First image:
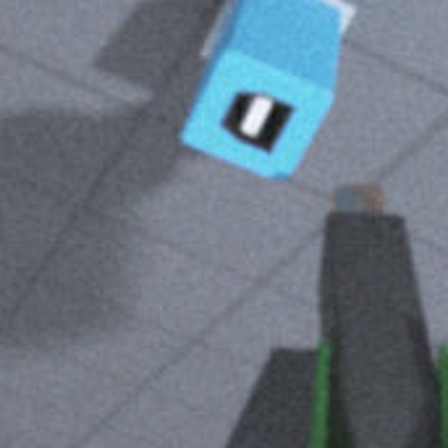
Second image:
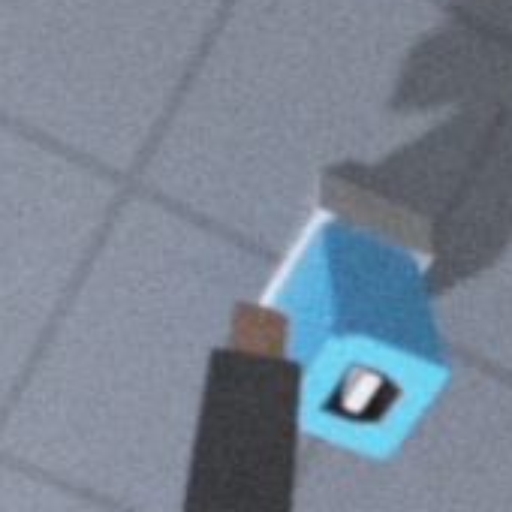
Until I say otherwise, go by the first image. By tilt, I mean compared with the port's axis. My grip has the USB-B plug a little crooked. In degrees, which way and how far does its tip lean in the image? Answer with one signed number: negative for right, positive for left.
6°
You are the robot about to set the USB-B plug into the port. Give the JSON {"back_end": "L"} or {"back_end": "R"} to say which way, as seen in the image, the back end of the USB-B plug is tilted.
{"back_end": "R"}
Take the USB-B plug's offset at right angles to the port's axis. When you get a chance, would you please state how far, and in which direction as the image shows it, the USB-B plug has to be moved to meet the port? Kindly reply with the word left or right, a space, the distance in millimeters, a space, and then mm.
left 16.8 mm
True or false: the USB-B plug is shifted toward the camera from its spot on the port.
False
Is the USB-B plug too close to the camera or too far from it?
Too far
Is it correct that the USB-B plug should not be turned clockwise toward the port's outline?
No
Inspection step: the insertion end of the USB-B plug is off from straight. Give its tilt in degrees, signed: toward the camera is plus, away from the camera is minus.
-6°
